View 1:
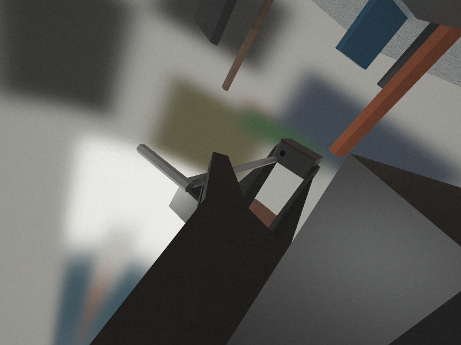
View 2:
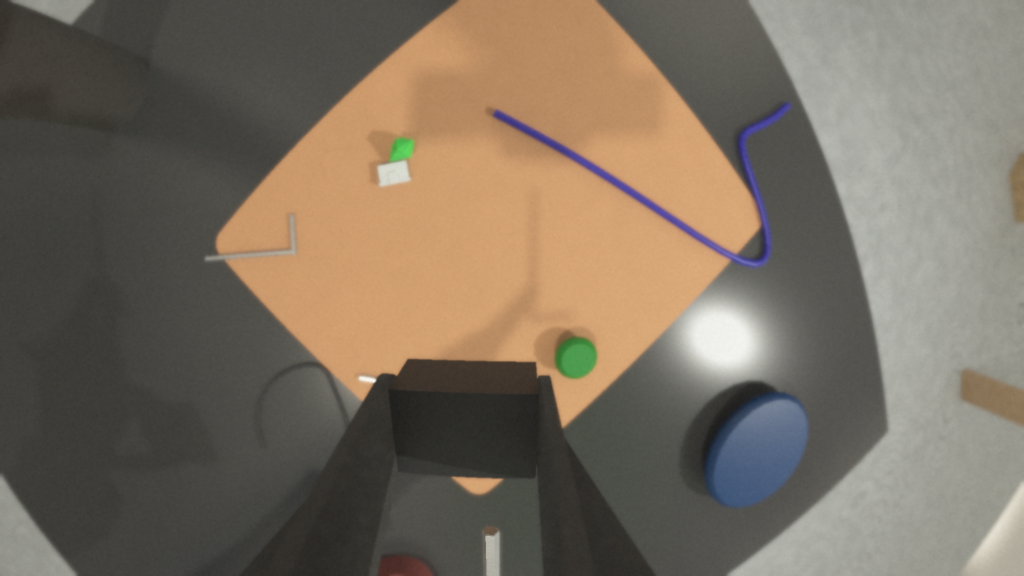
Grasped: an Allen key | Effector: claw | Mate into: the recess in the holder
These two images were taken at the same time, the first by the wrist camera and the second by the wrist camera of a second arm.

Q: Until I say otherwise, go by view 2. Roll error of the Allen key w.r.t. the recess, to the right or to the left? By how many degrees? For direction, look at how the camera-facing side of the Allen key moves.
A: left, 2 degrees
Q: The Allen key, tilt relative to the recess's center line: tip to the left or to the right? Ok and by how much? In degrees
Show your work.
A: Tip at (490, 530)
10 mm back along its center line: (491, 557)
If it were straight, that would be at (491, 556)
The difference has a component of 0.0 px to the left
At about 3.86 px/mm, that's 0.0 / 3.86 = 0.0 mm
Its tail end leans asin(0.0 / 10) = 0° that way
Final answer: 0 degrees
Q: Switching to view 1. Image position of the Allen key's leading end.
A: (274, 159)
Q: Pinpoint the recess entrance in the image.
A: (282, 153)
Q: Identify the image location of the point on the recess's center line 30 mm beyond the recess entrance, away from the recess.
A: (264, 157)
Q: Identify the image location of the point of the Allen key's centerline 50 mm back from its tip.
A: (229, 171)
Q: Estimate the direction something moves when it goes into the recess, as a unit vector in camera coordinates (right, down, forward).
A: [0.56, -0.15, 0.82]
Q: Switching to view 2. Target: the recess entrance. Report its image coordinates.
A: (504, 461)
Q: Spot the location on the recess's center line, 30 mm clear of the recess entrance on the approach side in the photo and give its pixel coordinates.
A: (504, 552)
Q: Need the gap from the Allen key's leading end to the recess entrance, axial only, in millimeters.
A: 21.6 mm
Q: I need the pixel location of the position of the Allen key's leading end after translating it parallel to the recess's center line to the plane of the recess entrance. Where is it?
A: (489, 462)
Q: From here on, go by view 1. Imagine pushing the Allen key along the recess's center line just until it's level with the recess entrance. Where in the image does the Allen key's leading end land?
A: (286, 156)
